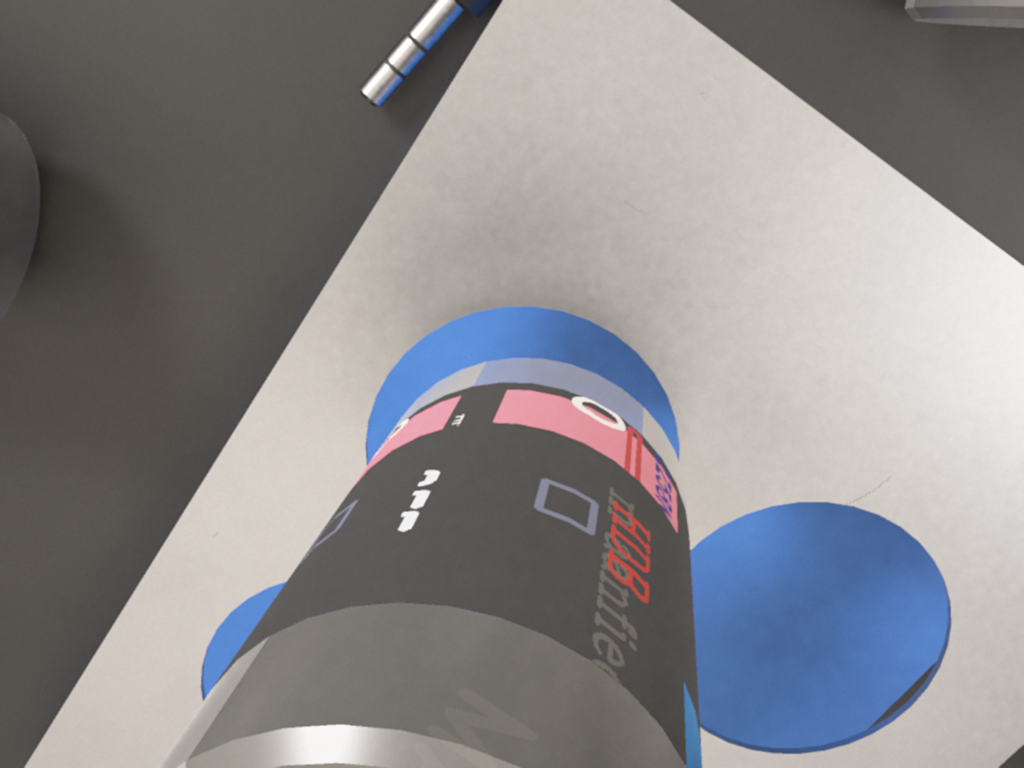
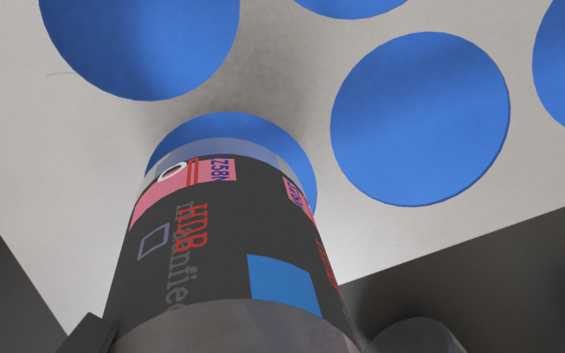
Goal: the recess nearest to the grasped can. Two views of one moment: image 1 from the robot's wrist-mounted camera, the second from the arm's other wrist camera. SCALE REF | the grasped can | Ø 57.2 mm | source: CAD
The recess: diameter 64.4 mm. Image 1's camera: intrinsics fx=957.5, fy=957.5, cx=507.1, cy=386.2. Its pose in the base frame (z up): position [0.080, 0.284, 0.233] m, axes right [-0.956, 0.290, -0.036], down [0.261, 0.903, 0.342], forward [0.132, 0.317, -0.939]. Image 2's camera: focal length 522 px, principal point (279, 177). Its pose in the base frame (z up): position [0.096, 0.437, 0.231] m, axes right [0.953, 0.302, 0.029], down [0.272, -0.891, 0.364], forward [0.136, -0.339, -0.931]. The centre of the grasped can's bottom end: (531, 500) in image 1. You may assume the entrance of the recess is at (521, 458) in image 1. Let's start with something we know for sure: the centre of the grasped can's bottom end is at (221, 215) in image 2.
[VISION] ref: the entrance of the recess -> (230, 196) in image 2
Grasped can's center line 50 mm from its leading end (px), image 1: (484, 661)
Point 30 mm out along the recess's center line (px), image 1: (517, 528)
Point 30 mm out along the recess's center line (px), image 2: (225, 234)
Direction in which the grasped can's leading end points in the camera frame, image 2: [-0.12, -0.42, 0.90]
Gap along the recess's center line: 18.8 mm
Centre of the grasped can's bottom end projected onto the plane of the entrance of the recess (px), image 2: (225, 193)
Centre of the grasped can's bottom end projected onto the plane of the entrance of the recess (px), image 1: (532, 458)

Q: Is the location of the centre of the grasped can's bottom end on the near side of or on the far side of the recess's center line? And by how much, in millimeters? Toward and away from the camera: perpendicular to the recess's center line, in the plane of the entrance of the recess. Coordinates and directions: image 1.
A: 0.0 mm

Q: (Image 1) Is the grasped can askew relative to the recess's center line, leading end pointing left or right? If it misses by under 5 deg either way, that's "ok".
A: Right

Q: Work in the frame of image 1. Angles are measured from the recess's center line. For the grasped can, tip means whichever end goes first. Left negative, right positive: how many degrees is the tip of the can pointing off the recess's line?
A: 7°
